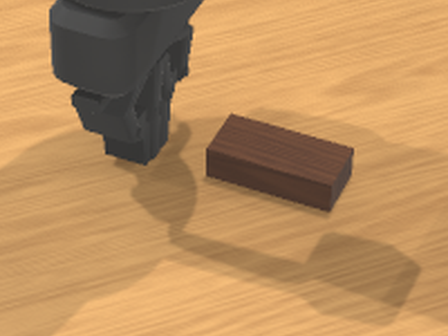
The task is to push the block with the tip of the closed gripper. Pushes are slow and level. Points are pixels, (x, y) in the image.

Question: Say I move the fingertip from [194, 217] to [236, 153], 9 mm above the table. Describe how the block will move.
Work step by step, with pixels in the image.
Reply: In the image, it goes mostly up.
The center of mass is at [279, 162].
The push's line passes left of the center of mass.
Pushing up, left of the center of mass, turns it clockwise.
Answer: It slides, and turns clockwise by about 40° (seen from above).
